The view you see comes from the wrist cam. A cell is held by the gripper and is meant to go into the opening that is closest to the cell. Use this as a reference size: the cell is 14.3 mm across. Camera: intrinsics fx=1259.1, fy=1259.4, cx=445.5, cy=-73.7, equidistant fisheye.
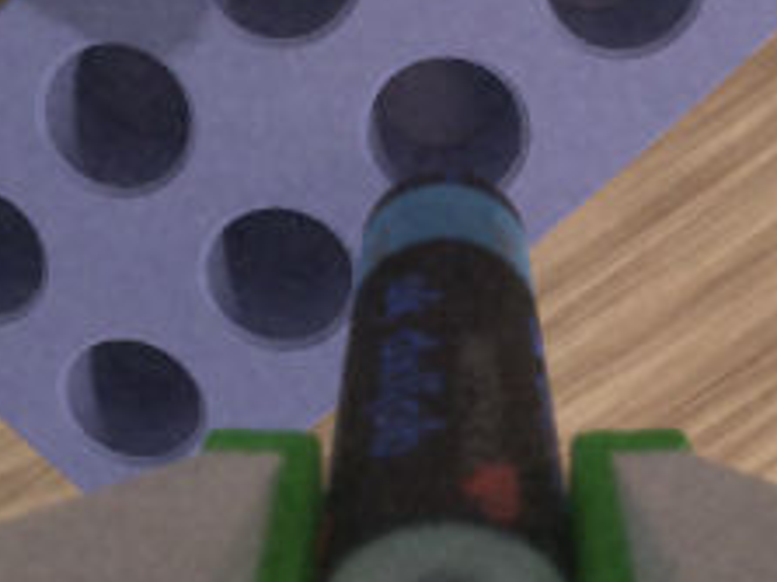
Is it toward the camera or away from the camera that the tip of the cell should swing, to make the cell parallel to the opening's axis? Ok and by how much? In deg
0 degrees
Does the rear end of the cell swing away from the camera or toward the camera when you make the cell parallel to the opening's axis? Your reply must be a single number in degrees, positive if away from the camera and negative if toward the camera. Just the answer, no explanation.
0
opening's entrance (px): [444, 134]
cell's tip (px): [444, 244]
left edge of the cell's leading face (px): [362, 244]
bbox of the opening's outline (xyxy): [367, 59, 522, 206]
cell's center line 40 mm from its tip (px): [445, 512]
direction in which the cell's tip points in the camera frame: [0.00, -0.16, 0.99]
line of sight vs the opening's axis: 19 degrees
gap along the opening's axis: 2.74 cm
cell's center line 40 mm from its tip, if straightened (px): [443, 513]
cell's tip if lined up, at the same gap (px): [444, 234]
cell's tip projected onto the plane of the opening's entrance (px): [444, 142]
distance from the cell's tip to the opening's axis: 0.09 cm
